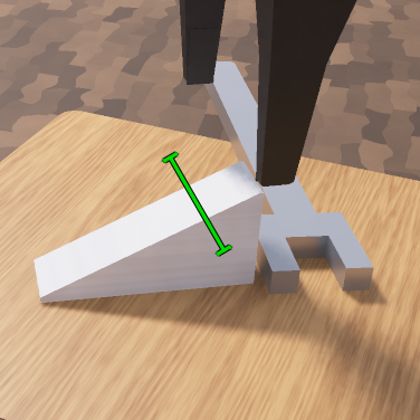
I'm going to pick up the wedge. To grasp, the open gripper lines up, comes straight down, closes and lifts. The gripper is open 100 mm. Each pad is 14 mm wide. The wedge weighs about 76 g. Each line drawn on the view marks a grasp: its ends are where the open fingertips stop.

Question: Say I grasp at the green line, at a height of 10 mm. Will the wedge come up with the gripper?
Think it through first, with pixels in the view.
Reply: Open fingertips: [170, 157] and [223, 250]
Way in: a finger hits the wedge at [243, 181].
Answer: No
